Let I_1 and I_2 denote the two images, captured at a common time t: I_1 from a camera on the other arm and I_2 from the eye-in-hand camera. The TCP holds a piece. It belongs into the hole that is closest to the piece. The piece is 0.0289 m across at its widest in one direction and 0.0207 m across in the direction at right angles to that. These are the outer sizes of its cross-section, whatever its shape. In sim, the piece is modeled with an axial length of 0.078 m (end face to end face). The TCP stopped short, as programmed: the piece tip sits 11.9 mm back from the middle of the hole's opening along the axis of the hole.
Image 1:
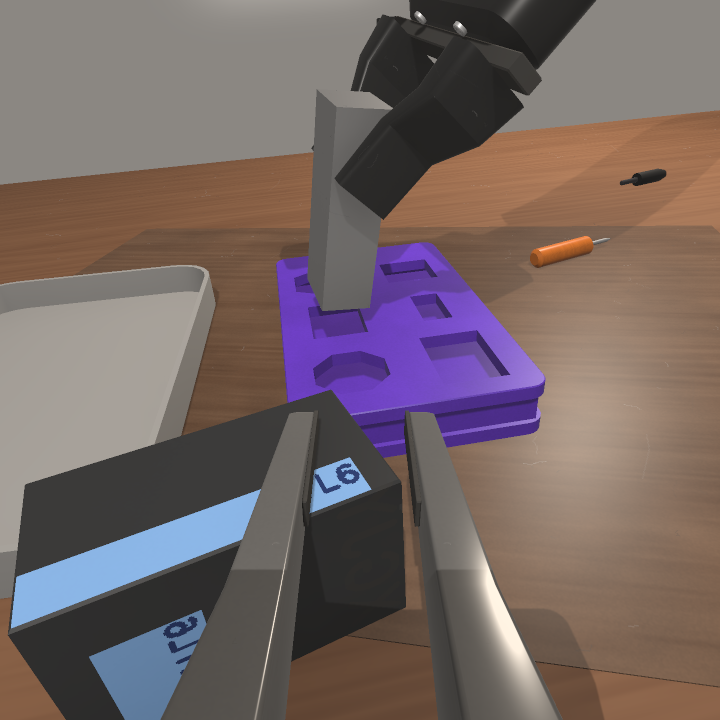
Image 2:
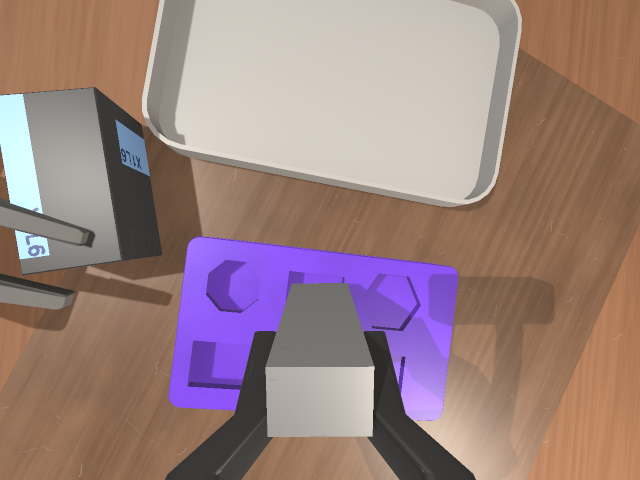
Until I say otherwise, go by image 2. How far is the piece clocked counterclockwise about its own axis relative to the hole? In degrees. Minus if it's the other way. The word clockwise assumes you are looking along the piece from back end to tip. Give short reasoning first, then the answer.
Across its tip, its midline runs from (292, 302) to (347, 302)
Matched to the hole, that would run from (292, 298) to (347, 305)
So it's rolled about 8° counterclockwise
Final answer: 8

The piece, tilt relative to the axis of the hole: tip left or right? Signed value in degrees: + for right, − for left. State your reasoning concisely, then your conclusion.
Tip at (319, 302)
50 mm back along its center line: (319, 350)
If it were straight, that would be at (336, 331)
The difference has a component of 16.2 px left
At about 2.74 px/mm, that's 16.2 / 2.74 = 5.9 mm
Its back end leans asin(5.9 / 50) = 7° that way, so its tip points right
Final answer: 7

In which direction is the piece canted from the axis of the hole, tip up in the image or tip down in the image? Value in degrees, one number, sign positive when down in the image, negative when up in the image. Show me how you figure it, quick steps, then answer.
Tip at (319, 302)
50 mm back along its center line: (319, 350)
If it were straight, that would be at (336, 331)
The difference has a component of 19.1 px down in the image
At about 2.77 px/mm, that's 19.1 / 2.77 = 6.9 mm
Its back end leans asin(6.9 / 50) = 8° that way, so its tip points up in the image
Final answer: -8

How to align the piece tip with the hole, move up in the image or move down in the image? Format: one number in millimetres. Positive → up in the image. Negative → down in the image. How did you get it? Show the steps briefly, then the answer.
Tip at (319, 302), hole at (314, 294)
Gap along the axis ≈ 11.9 mm
Pushed straight in, it lands at (317, 297)
Its miss has a component of 3.3 px down in the image
Scale that way ≈ 1.78 px/mm
Offset = 3.3 / 1.78 = 1.9 mm
Final answer: 1.9

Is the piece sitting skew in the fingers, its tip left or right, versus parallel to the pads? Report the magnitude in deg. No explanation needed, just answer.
0°
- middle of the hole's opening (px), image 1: (336, 318)
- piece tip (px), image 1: (337, 292)
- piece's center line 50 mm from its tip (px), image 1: (347, 178)
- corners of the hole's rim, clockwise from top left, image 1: (307, 307), (356, 301), (368, 331), (313, 339)
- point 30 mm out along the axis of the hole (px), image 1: (330, 255)
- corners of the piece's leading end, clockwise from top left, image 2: (291, 283), (347, 283), (347, 321), (292, 321)
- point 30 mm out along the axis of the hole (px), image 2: (321, 306)
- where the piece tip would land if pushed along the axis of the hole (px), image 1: (339, 316)

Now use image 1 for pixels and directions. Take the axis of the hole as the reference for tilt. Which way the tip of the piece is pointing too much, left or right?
It points too much to the left.

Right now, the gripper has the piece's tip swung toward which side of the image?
Left
